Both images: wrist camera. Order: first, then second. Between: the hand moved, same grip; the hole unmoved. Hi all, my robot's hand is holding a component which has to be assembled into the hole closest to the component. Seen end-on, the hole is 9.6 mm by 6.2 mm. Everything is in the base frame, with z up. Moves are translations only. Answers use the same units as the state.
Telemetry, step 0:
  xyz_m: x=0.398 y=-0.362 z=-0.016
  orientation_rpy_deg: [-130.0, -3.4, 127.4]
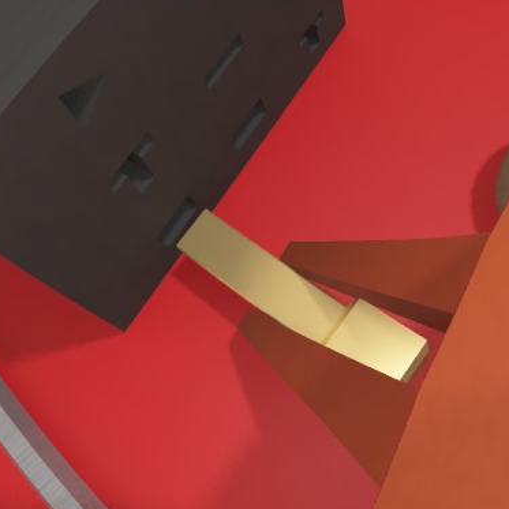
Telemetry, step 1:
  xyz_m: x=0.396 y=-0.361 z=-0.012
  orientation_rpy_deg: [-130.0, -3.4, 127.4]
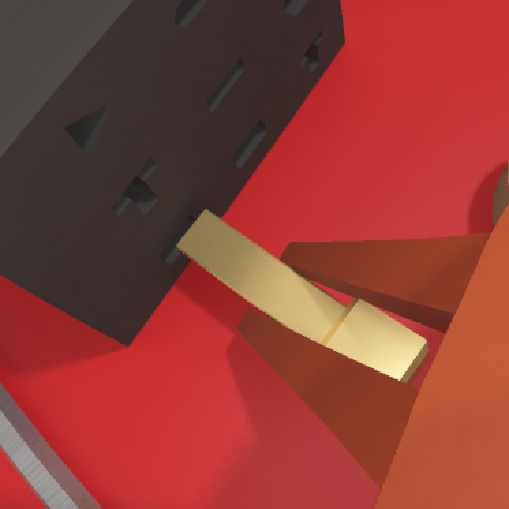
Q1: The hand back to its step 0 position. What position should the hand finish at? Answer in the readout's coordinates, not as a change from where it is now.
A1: x=0.398 y=-0.362 z=-0.016

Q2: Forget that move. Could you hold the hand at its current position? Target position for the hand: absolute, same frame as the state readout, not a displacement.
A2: x=0.396 y=-0.361 z=-0.012

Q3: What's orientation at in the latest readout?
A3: [-130.0, -3.4, 127.4]
